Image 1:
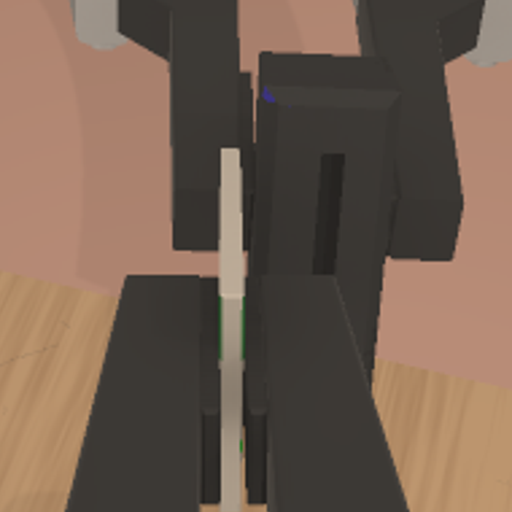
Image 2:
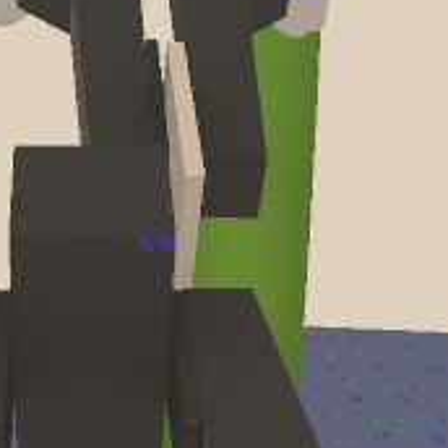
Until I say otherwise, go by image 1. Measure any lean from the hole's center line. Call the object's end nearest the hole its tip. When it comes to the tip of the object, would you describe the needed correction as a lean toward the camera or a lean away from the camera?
Away

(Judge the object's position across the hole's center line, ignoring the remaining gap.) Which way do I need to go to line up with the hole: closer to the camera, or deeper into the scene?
Deeper into the scene.

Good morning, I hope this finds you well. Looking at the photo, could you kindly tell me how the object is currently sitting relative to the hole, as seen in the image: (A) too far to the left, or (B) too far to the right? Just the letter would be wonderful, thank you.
A

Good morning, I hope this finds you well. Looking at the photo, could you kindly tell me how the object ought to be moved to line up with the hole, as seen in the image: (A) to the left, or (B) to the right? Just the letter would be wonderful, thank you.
B

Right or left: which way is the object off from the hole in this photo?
It's off to the left.

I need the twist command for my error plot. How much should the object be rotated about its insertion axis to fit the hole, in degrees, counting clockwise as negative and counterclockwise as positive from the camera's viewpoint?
-2°

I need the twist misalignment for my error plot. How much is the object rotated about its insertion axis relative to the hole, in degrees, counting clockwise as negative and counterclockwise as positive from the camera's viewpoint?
2°
